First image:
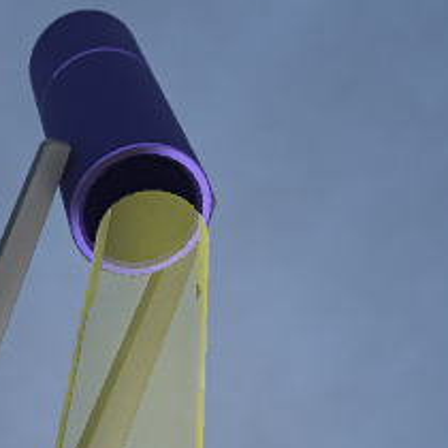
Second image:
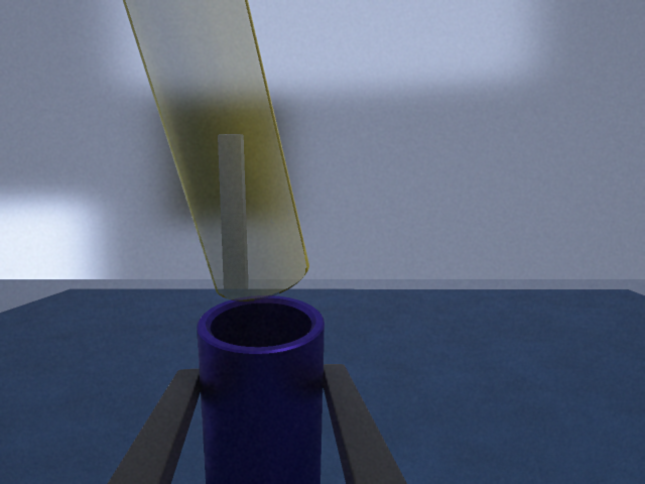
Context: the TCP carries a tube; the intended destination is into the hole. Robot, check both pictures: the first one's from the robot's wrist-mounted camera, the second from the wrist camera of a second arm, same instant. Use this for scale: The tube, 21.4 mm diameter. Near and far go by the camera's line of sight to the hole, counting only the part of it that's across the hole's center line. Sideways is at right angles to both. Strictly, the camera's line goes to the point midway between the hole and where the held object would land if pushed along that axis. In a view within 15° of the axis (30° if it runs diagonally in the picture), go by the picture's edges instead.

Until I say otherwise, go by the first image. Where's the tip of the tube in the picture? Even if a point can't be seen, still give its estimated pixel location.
(152, 240)

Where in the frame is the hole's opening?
(141, 213)

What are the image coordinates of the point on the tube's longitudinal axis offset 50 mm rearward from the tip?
(135, 389)

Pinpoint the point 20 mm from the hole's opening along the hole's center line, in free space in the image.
(160, 262)

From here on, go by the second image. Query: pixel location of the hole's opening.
(261, 319)

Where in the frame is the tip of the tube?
(263, 278)

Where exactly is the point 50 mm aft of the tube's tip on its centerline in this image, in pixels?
(197, 40)

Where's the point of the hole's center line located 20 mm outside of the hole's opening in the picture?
(260, 235)

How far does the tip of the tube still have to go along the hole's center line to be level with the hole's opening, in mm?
10.2 mm

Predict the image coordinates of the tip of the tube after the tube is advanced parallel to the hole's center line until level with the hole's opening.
(264, 320)

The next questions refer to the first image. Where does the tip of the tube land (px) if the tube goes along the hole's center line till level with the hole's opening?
(142, 215)

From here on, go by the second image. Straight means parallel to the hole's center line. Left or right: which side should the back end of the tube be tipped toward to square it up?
Right

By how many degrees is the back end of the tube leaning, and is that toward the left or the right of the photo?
13°, toward the left.

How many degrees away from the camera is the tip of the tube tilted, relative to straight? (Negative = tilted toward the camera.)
4°

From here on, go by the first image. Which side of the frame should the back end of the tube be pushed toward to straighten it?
Right

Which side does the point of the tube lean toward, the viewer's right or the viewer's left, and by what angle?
The viewer's right, 12°
